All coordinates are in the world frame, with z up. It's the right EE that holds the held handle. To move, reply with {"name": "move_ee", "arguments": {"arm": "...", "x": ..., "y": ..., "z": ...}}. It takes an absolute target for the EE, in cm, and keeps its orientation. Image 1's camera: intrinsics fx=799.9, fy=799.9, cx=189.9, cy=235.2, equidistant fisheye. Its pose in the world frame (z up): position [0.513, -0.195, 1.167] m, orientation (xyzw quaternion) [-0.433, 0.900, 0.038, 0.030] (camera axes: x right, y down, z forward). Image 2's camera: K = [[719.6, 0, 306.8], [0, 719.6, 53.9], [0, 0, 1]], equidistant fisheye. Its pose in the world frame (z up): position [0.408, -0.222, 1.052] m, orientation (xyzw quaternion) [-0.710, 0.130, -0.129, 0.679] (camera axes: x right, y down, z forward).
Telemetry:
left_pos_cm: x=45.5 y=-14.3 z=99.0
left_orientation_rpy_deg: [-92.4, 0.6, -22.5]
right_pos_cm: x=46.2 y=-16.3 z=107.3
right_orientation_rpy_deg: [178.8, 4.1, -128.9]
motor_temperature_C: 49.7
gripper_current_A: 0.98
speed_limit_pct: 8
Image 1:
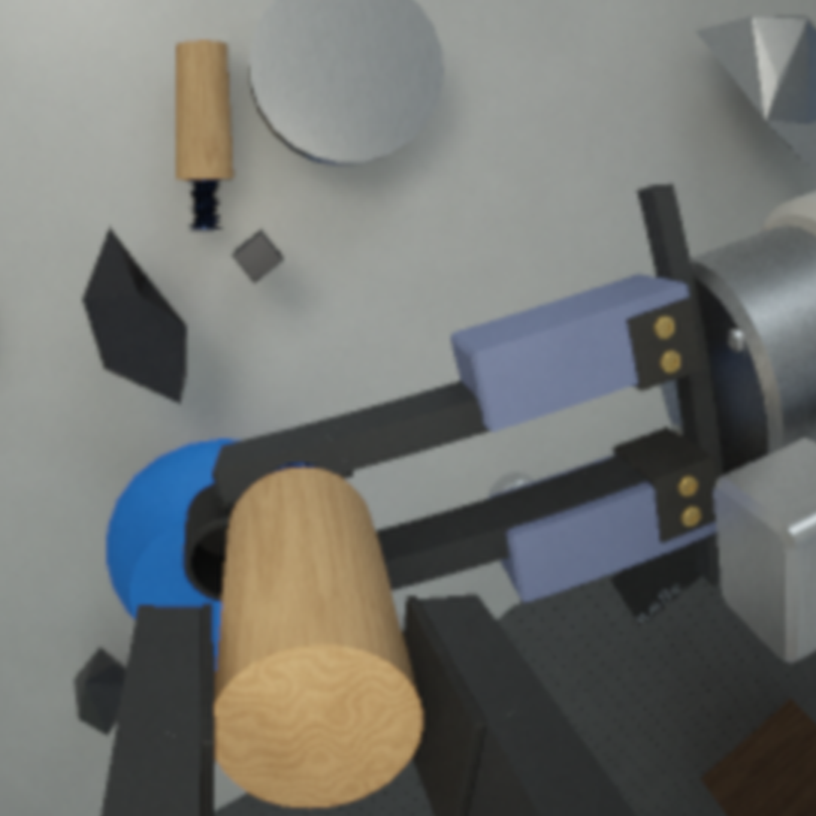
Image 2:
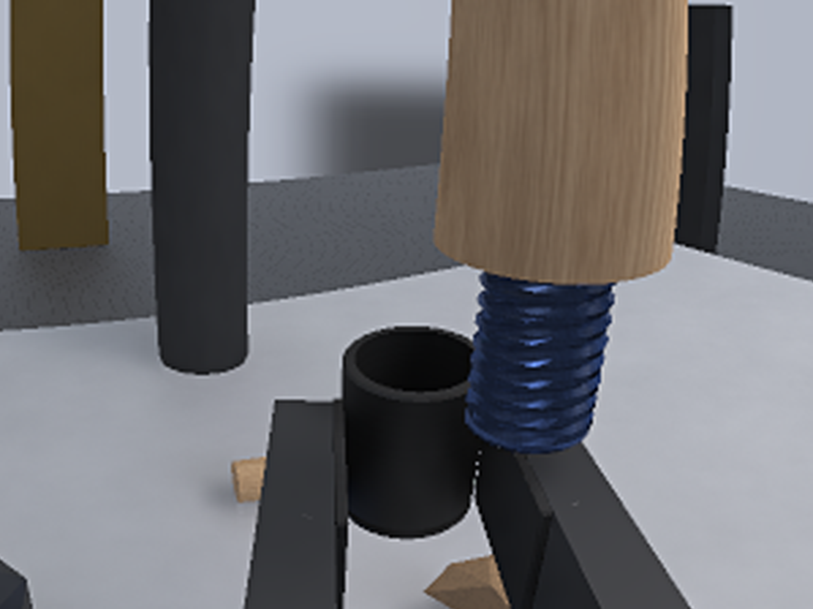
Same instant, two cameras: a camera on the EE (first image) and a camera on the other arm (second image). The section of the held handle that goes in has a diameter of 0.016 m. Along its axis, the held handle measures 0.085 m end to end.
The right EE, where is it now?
x=46.2 y=-16.3 z=107.3
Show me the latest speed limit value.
8%
